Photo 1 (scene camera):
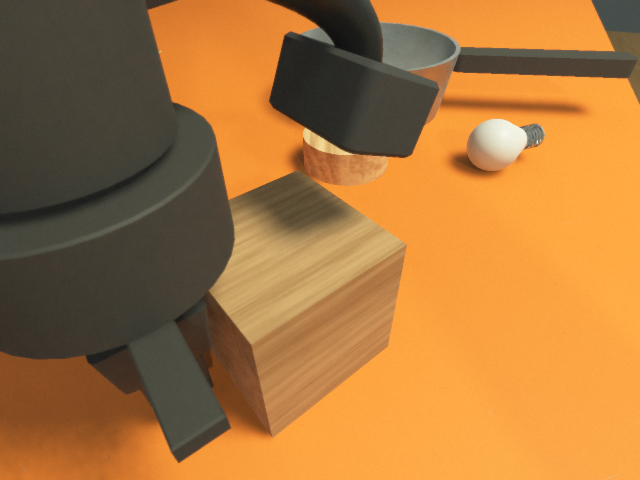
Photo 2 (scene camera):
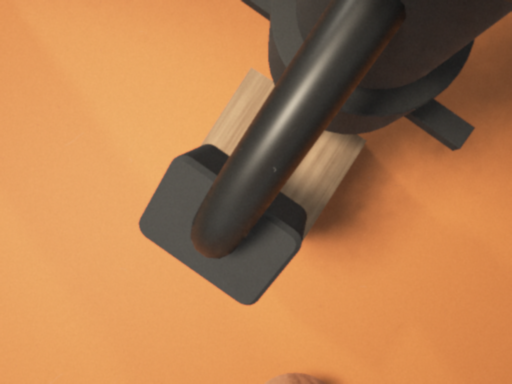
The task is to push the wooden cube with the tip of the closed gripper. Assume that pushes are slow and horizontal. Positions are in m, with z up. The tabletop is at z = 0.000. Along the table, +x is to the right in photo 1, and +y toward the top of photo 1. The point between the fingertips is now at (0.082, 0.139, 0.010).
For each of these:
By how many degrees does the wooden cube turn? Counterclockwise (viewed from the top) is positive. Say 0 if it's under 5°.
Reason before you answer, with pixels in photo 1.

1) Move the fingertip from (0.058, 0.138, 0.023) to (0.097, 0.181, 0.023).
Center of mass: (286, 294)
Path: (105, 374) to (234, 283)
Looking along the push, its line passes 0.027 m left of the center of mass.
Pushing on the left turns it clockwise.
Answer: -19
